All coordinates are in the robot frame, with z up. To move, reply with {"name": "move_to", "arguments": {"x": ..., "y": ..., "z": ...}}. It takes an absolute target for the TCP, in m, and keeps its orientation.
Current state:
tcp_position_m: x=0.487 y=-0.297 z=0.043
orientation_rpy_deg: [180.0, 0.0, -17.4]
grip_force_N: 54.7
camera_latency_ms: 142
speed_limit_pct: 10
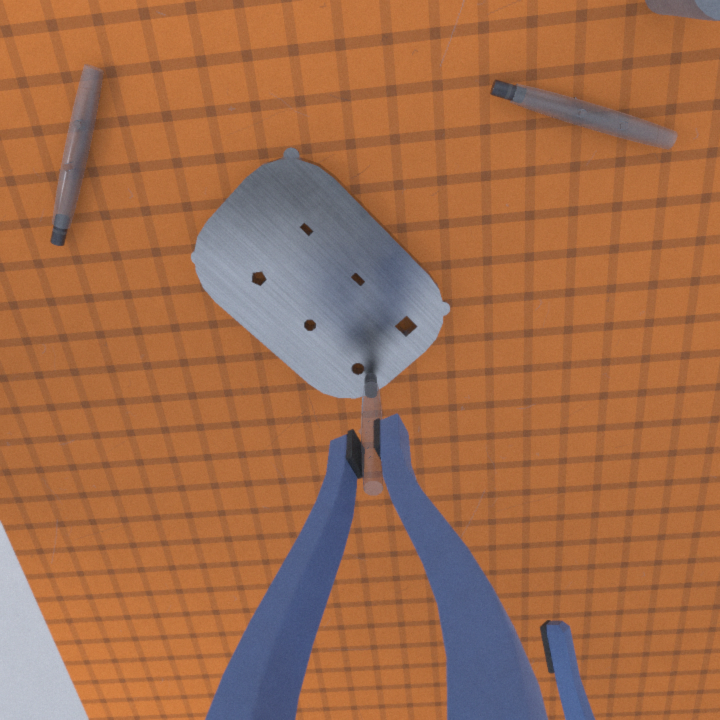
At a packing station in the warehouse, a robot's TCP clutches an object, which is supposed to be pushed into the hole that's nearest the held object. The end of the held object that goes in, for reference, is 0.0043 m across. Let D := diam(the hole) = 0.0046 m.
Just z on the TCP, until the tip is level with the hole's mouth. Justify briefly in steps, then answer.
Now at x=0.487 y=-0.297 z=0.043
Move by x=0.000 y=0.000 z=-0.002
x: 0.487 + 0.000 = 0.487
y: -0.297 + 0.000 = -0.297
z: 0.043 - 0.002 = 0.041
Final answer: {"name": "move_to", "arguments": {"x": 0.487, "y": -0.297, "z": 0.041}}
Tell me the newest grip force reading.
54.7 N
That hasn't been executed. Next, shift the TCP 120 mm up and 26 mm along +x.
{"name": "move_to", "arguments": {"x": 0.513, "y": -0.297, "z": 0.163}}
